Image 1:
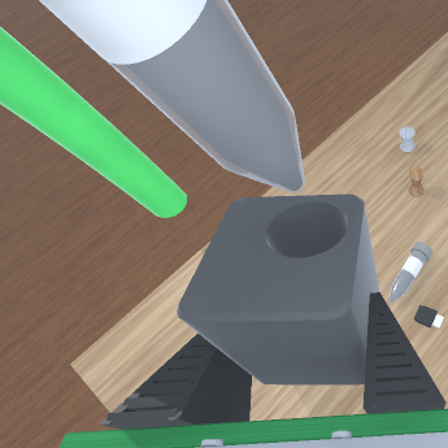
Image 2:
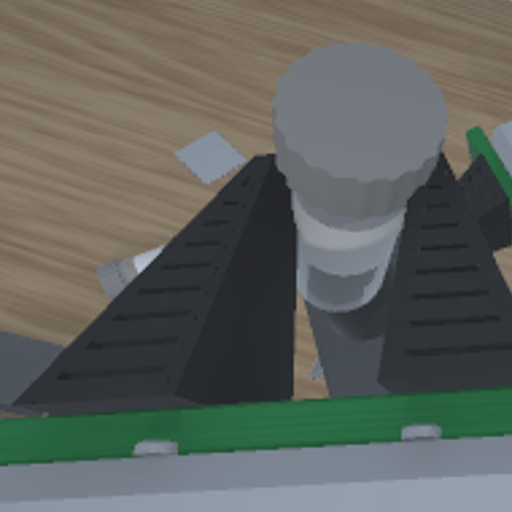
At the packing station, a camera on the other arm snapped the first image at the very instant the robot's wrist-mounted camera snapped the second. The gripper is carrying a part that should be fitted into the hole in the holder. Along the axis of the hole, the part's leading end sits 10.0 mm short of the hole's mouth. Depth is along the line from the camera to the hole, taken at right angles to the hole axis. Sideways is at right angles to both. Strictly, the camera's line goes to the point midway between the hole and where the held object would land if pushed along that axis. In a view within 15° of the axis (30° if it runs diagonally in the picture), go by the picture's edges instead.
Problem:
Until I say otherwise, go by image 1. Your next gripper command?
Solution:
Tilt the part's tail end 15° to the right and 16° further from the camera, pivoting on its tip. Shift the part 1.6 mm to the left and 5.8 mm nearer to the camera. Then slide it straight in.
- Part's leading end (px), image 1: [296, 185]
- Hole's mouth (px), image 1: [307, 227]
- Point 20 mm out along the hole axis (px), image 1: [281, 162]
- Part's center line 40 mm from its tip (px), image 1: [159, 18]
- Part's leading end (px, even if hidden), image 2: [336, 296]
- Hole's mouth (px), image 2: [368, 296]
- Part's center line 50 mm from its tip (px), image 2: [349, 210]
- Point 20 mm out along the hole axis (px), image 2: [344, 269]
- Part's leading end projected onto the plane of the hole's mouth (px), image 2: [348, 308]
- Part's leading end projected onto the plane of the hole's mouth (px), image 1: [307, 214]

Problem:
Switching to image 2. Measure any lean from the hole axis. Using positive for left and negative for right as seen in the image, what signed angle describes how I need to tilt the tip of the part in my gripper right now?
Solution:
-22°

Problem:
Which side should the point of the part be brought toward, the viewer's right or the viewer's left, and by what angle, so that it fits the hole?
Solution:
The viewer's right, 22°
